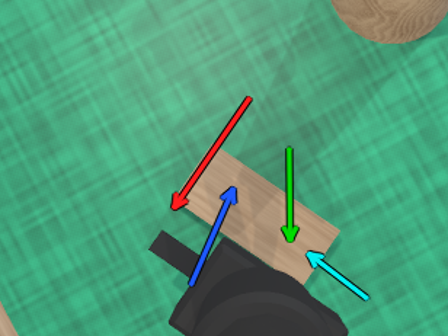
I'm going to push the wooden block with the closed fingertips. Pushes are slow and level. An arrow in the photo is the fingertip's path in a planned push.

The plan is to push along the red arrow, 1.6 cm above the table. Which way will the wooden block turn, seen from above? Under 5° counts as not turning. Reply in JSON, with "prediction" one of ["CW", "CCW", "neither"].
{"prediction": "CCW"}
